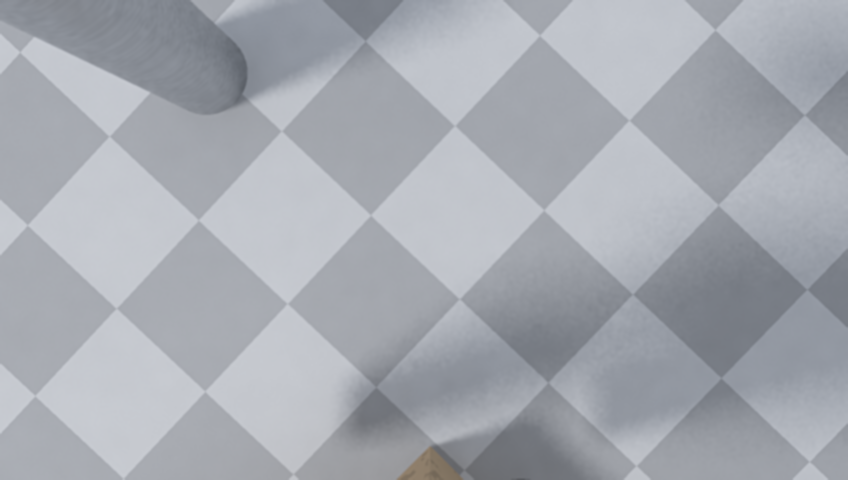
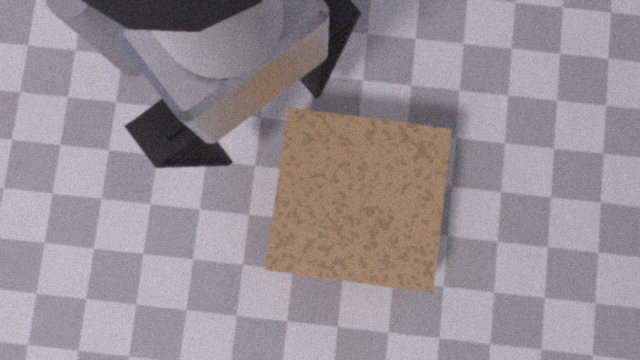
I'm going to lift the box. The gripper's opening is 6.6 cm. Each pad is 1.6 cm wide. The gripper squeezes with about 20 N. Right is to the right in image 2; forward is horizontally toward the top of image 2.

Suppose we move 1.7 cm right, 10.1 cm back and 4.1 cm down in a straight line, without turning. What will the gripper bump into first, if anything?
The box
